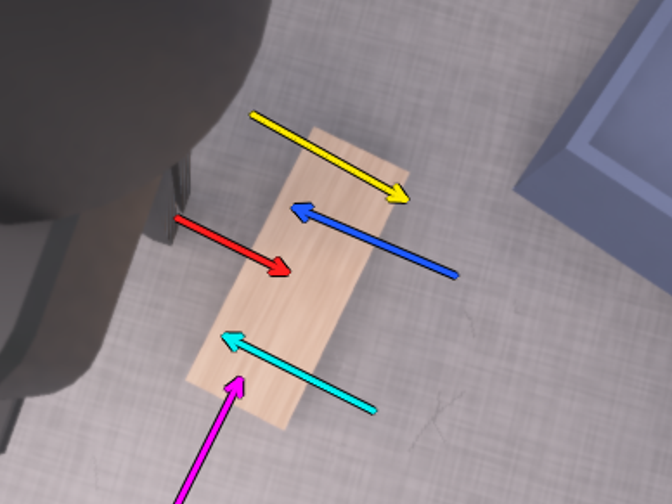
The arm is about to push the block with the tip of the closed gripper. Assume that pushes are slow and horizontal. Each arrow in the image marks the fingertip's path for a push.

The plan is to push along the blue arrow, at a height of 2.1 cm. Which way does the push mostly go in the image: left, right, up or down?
left

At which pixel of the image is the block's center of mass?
(298, 280)

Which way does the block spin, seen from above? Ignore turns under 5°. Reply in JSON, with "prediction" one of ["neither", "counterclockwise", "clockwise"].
{"prediction": "counterclockwise"}
